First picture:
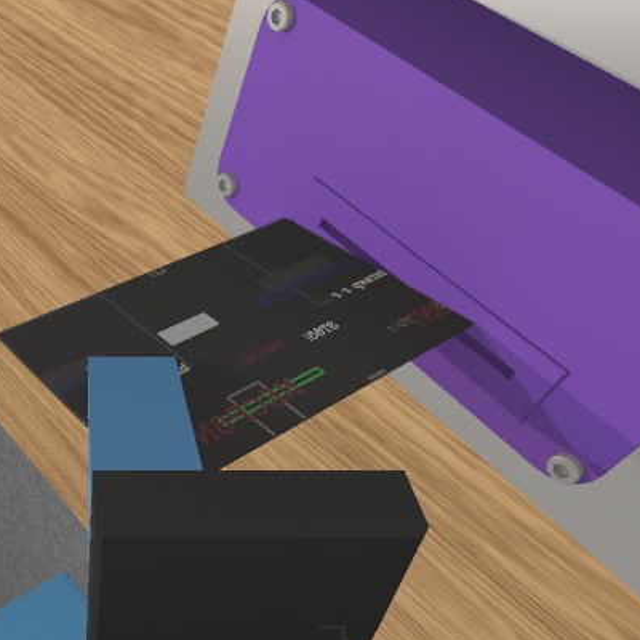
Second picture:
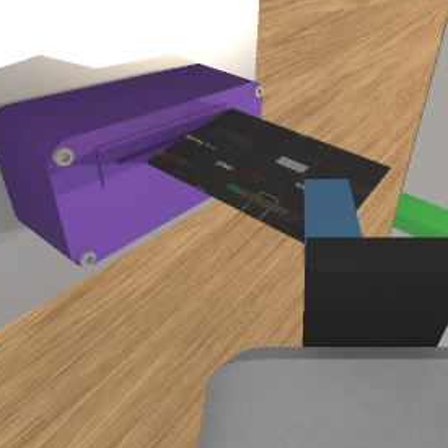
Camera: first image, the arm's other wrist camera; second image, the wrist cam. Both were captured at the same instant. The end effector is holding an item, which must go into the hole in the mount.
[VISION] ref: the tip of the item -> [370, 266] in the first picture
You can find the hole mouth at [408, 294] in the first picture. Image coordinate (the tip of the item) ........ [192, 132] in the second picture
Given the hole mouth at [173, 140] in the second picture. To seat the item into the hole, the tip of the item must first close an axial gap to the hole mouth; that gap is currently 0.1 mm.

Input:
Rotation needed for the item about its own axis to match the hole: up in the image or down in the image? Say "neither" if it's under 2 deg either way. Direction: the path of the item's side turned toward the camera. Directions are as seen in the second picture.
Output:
up

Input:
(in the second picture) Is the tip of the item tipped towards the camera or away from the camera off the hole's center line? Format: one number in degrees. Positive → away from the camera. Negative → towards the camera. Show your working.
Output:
Tip at [192, 132]
50 mm back along its center line: [281, 171]
If it were straight, that would be at [281, 171]
The difference has a component of 0.0 px away from the camera
At about 1.15 px/mm, that's 0.0 / 1.15 = 0.0 mm
Its rear end leans asin(0.0 / 50) = 0° that way
Answer: 0

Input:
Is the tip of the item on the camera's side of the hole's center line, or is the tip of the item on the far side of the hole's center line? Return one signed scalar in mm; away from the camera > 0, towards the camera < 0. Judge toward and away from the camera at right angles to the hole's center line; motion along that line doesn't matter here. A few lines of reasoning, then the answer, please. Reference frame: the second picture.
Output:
The second picture: tip at [192, 132], hole at [173, 140]
The first picture: tip at [370, 266], hole at [408, 294]
Let g be the gap along the axis, d the offset away from the second picture's camera, and s the offset downward in the second picture
s ≈ -6.8 mm
In the second picture it looks 6.1 mm out along the axis: 0.73 g + 0.68 d + 0.02 s = 6.1
In the first picture it looks -9.9 mm across the axis (down is positive): -0.99 d + 0.16 s = -9.9
Solving: g = 0.3 mm, d = 8.9 mm
Answer: 8.9

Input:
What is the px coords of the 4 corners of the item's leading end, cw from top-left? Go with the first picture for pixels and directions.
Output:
[289, 219], [468, 318], [466, 322], [288, 222]

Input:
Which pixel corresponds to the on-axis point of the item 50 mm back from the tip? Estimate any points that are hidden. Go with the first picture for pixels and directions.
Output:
[211, 341]

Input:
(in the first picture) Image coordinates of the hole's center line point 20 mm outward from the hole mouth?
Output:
[349, 324]

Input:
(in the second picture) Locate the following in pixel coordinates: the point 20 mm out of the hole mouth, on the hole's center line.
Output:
[206, 156]

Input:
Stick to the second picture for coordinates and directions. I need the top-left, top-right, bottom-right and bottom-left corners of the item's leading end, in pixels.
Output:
[148, 159], [229, 108], [229, 110], [148, 161]

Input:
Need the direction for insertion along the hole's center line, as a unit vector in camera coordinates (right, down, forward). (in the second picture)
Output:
[-0.82, -0.38, 0.42]

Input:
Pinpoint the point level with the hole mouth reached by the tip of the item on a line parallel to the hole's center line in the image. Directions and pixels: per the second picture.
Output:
[192, 132]

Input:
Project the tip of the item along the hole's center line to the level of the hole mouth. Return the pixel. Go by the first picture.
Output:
[370, 266]

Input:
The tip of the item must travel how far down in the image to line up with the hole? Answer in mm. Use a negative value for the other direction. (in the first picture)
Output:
9.6
